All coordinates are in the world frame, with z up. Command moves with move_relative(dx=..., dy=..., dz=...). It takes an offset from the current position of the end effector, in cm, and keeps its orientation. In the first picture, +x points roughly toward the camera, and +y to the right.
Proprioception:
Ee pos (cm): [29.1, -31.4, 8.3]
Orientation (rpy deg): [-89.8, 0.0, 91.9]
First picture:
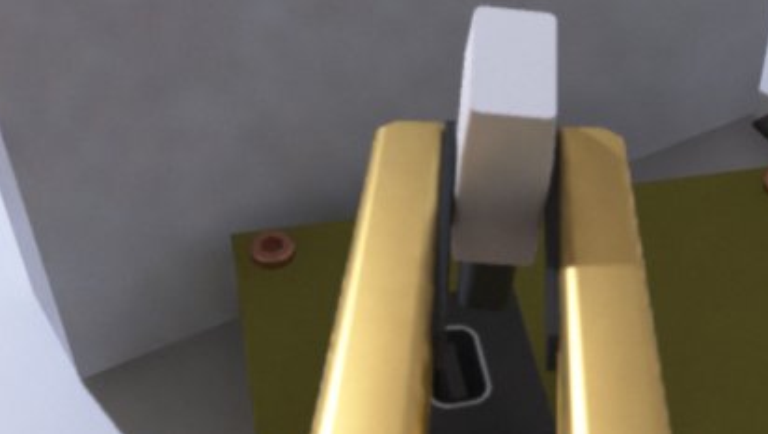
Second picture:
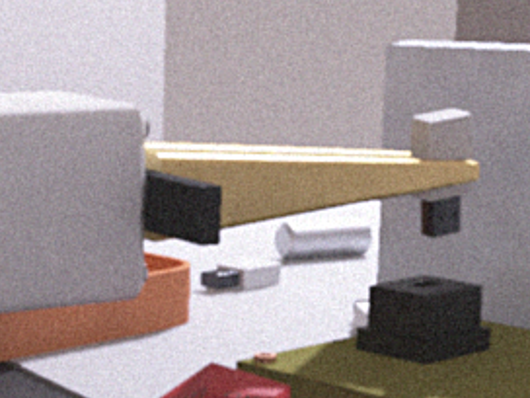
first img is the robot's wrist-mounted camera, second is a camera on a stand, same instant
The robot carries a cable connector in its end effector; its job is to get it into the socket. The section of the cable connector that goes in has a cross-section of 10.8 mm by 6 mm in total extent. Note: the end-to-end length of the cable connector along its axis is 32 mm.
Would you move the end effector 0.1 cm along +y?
move_relative(dx=0.0, dy=0.1, dz=0.0)
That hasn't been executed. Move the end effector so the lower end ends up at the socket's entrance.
move_relative(dx=0.1, dy=-0.4, dz=-1.5)
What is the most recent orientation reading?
[-89.8, 0.0, 91.9]
